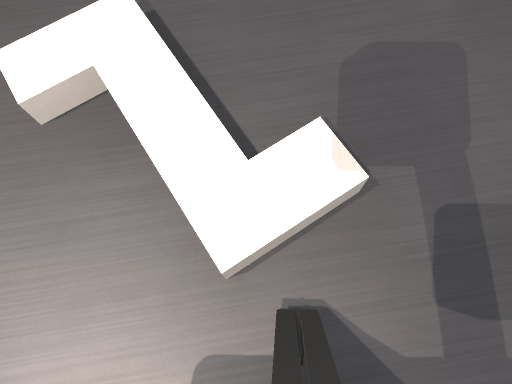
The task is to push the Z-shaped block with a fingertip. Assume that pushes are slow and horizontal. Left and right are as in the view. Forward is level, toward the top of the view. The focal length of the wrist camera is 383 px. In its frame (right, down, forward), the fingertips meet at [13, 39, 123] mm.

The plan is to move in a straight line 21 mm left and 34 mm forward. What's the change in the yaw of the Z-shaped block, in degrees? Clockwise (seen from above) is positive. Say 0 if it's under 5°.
0
